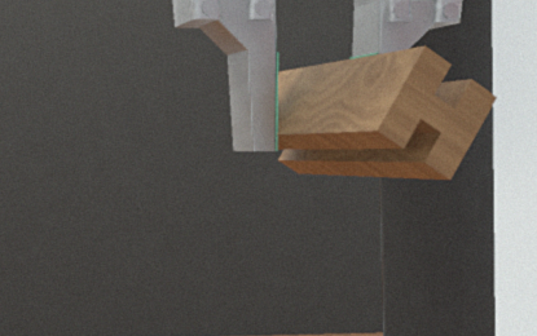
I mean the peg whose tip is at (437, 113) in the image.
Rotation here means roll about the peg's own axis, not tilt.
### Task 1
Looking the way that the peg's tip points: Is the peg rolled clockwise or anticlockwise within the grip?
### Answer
anticlockwise
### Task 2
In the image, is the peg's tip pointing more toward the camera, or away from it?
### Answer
toward
